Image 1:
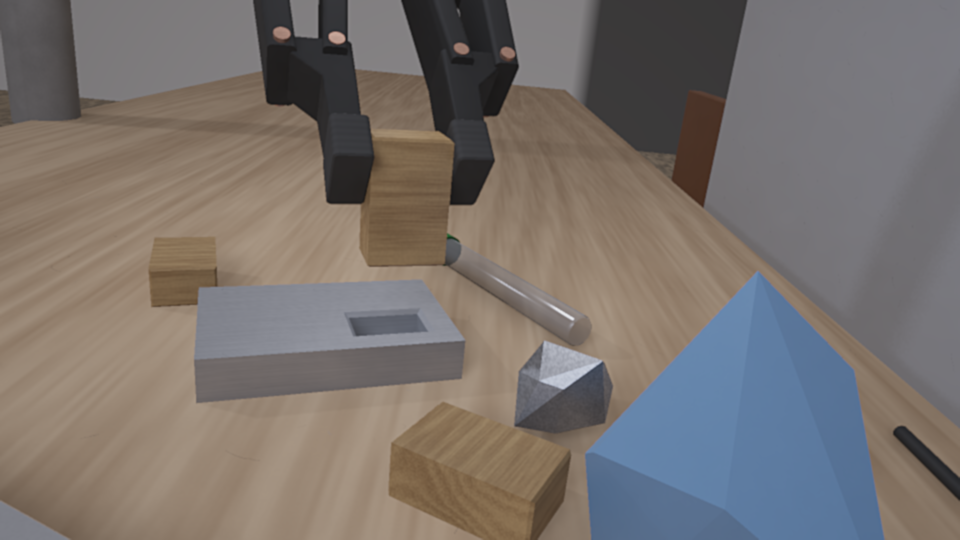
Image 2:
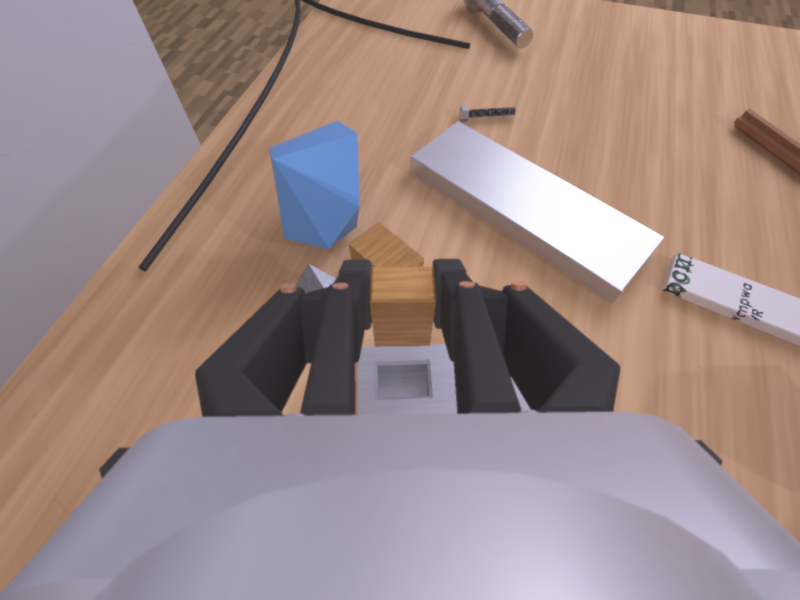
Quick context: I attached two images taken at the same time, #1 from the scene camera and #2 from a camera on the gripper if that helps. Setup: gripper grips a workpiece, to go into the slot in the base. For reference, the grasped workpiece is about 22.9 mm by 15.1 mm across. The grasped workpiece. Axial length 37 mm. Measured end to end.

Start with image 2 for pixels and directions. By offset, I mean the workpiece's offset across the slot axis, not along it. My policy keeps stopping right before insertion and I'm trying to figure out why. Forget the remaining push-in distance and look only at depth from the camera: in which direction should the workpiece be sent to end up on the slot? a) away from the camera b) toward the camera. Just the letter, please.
b
